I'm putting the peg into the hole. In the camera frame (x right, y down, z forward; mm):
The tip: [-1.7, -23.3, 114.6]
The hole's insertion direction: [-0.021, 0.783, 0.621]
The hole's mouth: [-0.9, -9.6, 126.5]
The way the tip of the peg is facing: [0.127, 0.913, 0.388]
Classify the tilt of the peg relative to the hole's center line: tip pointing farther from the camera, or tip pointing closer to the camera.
closer
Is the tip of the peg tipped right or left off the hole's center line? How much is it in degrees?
8° right
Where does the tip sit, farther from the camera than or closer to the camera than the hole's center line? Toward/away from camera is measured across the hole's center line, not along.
closer
